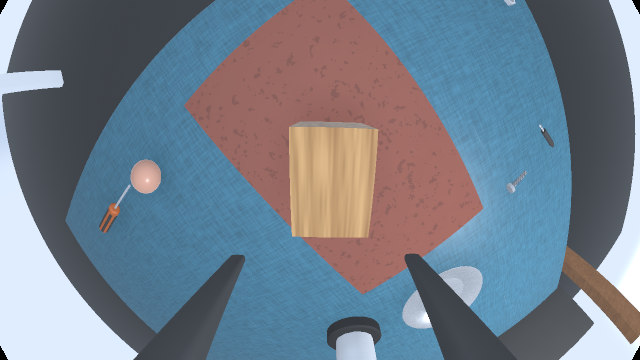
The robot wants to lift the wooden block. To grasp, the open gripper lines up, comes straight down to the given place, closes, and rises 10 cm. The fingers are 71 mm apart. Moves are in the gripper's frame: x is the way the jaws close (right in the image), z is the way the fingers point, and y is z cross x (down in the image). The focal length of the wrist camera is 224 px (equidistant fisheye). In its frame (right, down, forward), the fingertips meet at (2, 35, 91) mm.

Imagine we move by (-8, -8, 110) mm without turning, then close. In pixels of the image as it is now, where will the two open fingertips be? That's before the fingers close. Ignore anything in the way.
(274, 172) and (355, 172)

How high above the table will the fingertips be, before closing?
37 mm

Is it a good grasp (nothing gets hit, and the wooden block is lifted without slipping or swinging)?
No

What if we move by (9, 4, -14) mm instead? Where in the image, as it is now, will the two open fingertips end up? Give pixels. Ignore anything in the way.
(258, 288) and (432, 281)

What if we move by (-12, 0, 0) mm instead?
(220, 255) and (378, 259)

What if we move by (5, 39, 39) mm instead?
(279, 269) and (384, 268)

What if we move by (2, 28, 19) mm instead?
(265, 276) and (389, 275)
